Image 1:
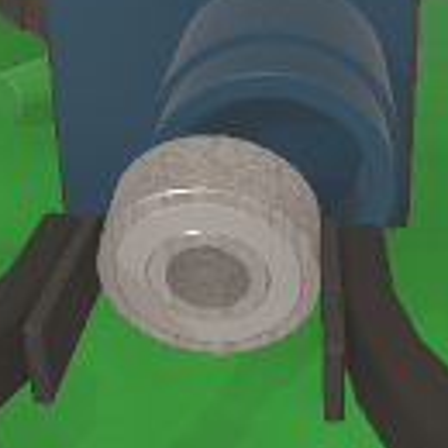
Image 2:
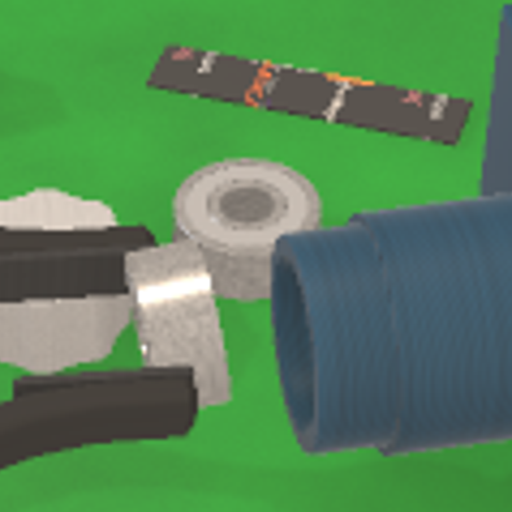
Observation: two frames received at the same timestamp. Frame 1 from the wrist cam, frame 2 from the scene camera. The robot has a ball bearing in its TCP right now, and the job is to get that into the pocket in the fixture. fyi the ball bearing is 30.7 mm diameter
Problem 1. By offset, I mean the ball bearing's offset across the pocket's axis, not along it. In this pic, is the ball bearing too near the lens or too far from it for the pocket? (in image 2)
Too far
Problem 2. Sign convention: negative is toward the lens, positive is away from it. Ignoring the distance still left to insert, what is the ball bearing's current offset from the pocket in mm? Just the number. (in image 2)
4.0
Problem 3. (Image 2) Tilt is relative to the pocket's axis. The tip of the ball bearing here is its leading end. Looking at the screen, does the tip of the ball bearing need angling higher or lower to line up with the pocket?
Lower
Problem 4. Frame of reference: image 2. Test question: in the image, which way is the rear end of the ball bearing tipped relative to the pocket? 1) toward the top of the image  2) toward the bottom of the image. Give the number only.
2
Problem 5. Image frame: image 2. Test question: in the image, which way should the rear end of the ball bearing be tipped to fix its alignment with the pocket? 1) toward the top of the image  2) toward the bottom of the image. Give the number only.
1
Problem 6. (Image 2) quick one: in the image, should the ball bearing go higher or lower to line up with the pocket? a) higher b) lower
b
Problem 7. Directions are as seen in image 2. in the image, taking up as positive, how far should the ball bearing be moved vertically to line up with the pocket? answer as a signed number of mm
-6.5 mm
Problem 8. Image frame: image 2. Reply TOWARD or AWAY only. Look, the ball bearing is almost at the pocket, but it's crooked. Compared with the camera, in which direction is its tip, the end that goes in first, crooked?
TOWARD
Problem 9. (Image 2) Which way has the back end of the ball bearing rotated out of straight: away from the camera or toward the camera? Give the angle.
Away from the camera, 4°
